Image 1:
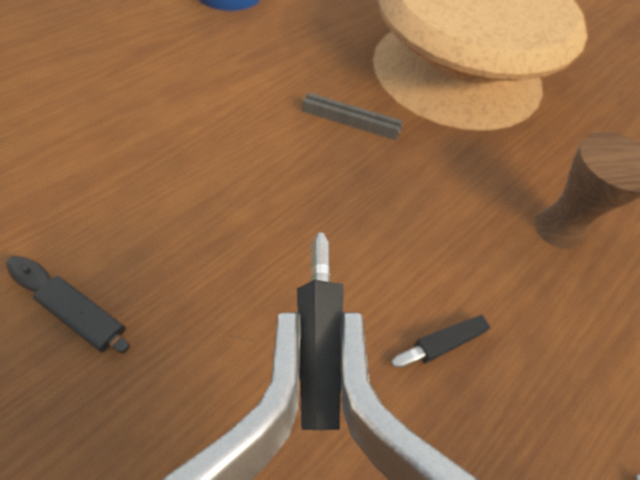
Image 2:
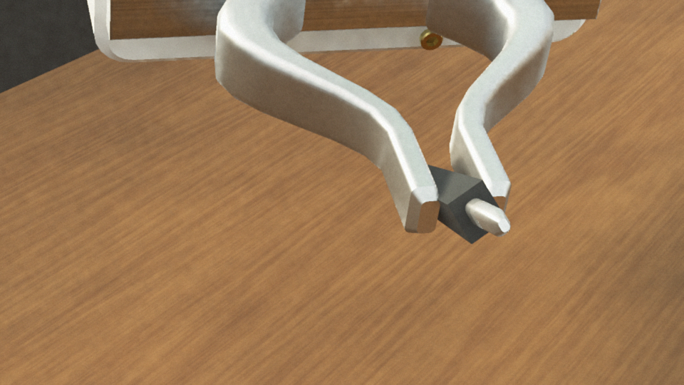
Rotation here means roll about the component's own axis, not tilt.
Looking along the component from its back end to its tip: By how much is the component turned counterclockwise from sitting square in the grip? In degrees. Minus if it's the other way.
-30.8
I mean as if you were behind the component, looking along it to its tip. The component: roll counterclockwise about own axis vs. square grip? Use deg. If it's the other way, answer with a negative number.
-30.8
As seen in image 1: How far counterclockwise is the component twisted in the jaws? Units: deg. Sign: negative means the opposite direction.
-30.8
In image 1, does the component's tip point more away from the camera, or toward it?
away
